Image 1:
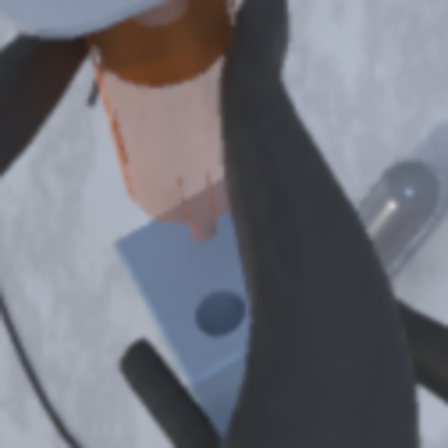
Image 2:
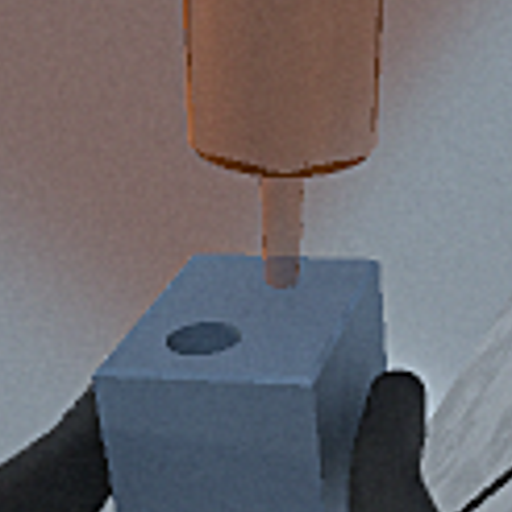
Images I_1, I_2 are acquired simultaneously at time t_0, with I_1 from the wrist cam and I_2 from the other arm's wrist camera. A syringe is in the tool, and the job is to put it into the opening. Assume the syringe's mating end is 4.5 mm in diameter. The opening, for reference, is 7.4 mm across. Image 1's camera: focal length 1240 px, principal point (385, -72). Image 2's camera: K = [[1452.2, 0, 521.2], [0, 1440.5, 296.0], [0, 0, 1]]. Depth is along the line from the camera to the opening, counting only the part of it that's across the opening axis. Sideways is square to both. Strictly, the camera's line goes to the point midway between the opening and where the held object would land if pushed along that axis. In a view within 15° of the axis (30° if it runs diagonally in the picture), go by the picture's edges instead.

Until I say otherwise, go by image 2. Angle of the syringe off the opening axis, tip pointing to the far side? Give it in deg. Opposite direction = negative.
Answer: 7
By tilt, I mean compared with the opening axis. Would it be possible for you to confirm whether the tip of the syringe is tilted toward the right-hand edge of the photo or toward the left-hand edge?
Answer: It is tilted toward the left-hand edge.
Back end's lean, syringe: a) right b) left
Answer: a
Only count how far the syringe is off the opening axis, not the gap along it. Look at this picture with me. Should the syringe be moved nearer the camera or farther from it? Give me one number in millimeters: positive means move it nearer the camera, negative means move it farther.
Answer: +11.3 mm
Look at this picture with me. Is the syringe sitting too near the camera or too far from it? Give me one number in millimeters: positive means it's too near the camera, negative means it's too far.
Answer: -11.3 mm
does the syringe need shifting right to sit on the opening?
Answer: no
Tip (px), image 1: (204, 231)
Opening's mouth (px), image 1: (220, 312)
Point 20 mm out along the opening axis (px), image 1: (183, 239)
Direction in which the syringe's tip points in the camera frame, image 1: [0.01, 0.71, 0.70]
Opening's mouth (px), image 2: (203, 338)
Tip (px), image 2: (281, 279)
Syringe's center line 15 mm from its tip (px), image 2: (282, 153)
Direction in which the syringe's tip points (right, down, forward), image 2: [-0.09, 0.86, 0.51]
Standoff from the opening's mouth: 0.4 mm
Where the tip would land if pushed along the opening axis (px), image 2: (281, 283)
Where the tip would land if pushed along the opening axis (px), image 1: (205, 232)
